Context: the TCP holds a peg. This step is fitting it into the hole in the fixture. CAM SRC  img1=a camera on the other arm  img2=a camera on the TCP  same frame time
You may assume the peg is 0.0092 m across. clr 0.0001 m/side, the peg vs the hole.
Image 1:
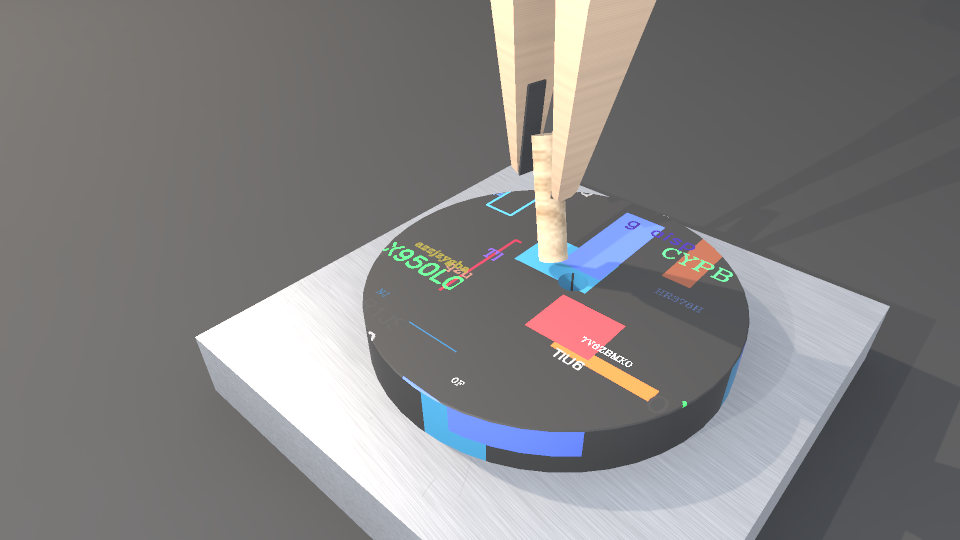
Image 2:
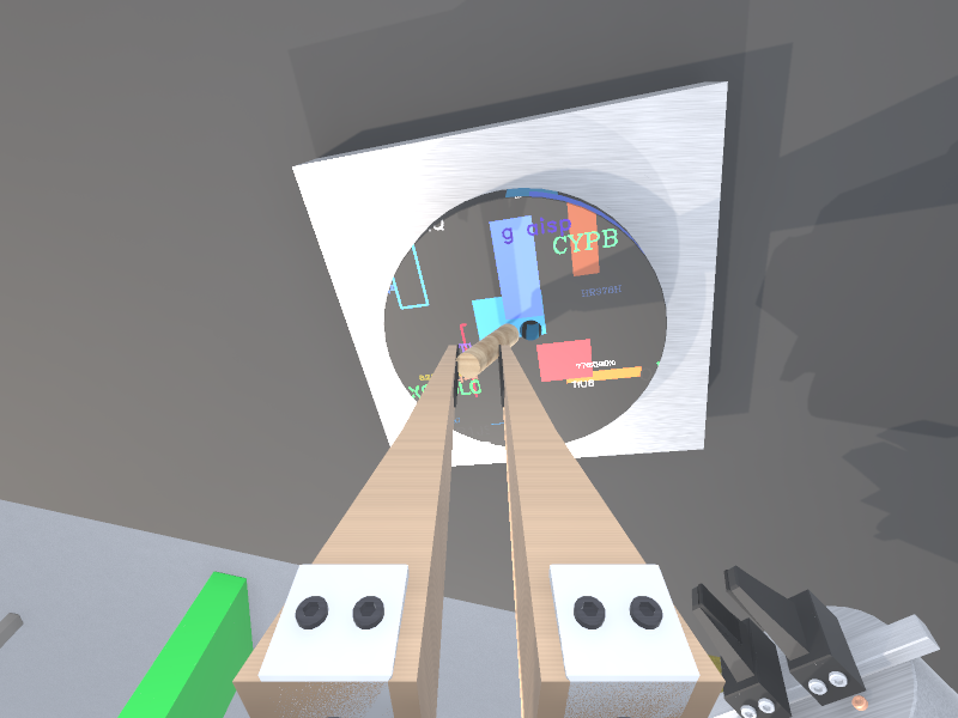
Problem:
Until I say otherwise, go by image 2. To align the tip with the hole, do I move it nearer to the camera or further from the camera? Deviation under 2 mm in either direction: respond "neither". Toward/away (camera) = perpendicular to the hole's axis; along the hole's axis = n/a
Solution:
neither
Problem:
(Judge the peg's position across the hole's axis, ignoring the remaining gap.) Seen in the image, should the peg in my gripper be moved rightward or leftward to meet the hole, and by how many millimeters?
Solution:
Rightward, 9.0 mm
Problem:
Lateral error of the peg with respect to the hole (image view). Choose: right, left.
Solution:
Left
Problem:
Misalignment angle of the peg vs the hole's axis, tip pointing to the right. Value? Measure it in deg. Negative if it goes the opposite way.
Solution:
19
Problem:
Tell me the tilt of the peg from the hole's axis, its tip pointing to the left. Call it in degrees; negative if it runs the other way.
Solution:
-19
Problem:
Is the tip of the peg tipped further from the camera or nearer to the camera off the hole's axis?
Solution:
Further
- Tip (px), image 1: (553, 258)
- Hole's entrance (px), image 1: (572, 281)
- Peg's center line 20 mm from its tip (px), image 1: (550, 196)
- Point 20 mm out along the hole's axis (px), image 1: (577, 227)
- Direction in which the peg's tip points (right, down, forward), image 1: [0.08, 0.95, 0.29]
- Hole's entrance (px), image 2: (530, 330)
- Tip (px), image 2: (508, 334)
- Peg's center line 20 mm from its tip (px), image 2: (489, 349)
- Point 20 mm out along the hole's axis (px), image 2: (530, 354)
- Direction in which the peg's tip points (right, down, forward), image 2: [0.41, -0.32, 0.85]
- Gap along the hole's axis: 4.0 mm
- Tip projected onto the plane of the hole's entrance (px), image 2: (509, 330)
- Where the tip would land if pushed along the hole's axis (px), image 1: (552, 268)
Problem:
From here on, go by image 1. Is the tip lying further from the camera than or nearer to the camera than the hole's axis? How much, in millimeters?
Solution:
6.1 mm further
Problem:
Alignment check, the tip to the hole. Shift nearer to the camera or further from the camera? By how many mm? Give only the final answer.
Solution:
6.1 mm nearer
